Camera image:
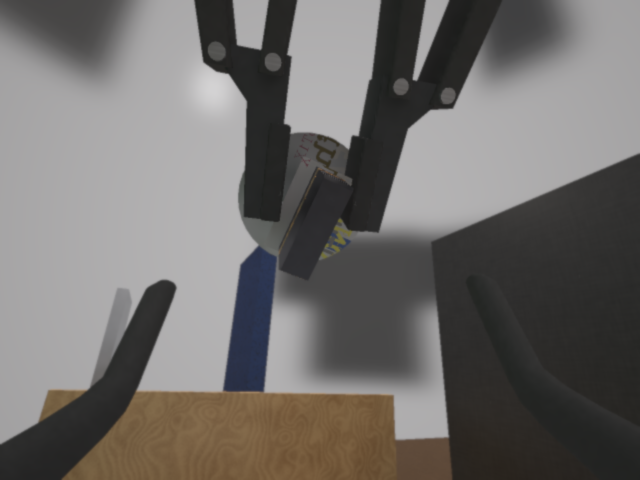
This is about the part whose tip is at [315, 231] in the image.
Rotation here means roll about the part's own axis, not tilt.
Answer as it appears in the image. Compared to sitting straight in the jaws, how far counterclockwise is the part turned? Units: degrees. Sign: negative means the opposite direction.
-17

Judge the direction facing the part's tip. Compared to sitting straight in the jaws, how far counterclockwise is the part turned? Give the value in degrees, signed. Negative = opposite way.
-17
